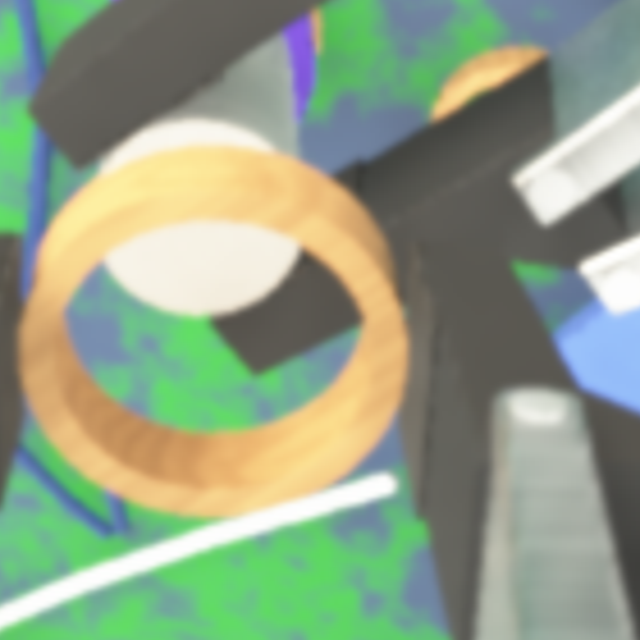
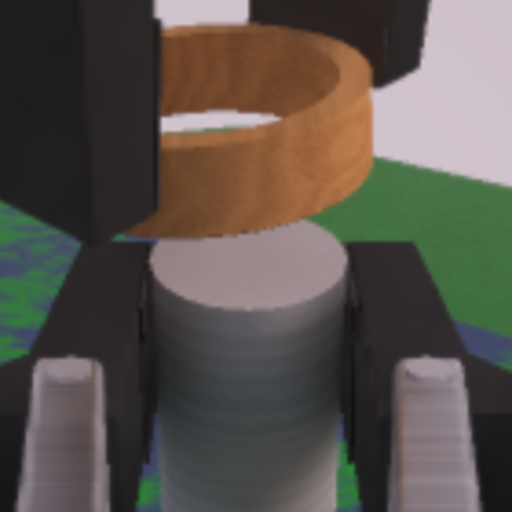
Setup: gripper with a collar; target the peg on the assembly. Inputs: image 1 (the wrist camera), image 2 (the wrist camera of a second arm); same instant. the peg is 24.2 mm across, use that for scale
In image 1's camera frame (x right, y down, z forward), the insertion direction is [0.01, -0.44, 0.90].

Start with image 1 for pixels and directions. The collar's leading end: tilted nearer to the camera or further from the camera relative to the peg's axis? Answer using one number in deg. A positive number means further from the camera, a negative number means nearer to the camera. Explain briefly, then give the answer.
If it were straight, the collar would be seen about 27° from end-on
It's seen about 31° from end-on
Its rear end leans 31 - 27 = 4° further from the camera, so its leading end points nearer to the camera
Final answer: -4
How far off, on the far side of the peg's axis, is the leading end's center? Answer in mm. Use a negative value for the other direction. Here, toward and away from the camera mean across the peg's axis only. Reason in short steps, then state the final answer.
Image 1: leading end at (214, 309), peg at (198, 220)
Image 2: leading end at (203, 163), peg at (248, 257)
Let g be the gap along the axis, d the offset away from image 1's camera, and s the offset to the right in image 1
s ≈ 2.2 mm
In image 1 it looks 9.6 mm out along the axis: 0.41 g + 0.91 d - 0.01 s = 9.6
In image 2 it looks 11.2 mm out along the axis: 0.86 g + 0.32 d - 0.39 s = 11.2
Solving: g = 12.1 mm, d = 5.1 mm
Final answer: 5.1
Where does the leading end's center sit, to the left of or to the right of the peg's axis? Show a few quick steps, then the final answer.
Leading end at (214, 309), peg at (198, 220)
Gap along the axis ≈ 12.1 mm
Pushed straight on, it lands at (215, 262)
Its miss has a component of 19.0 px to the right
Scale that way ≈ 8.66 px/mm
Offset = 19.0 / 8.66 = 2.2 mm
Final answer: right
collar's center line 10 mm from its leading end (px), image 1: (213, 358)
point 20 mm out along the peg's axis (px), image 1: (194, 298)
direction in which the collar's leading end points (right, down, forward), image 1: [0.01, -0.50, 0.87]
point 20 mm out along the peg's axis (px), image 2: (248, 108)
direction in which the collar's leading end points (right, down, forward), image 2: [0.05, 0.87, 0.49]
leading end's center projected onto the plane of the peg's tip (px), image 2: (205, 251)
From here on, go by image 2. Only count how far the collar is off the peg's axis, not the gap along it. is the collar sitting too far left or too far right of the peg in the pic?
too far left
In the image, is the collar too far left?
Yes
